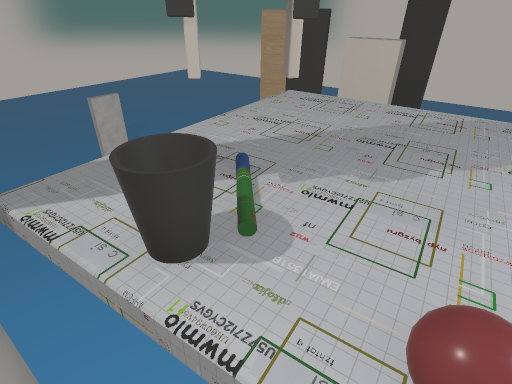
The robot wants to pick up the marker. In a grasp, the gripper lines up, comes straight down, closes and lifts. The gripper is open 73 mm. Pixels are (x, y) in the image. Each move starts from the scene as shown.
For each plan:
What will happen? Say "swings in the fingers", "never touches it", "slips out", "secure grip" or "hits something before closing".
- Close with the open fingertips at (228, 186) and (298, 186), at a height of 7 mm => secure grip
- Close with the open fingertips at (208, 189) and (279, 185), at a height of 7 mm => secure grip
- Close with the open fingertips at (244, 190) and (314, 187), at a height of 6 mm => hits something before closing
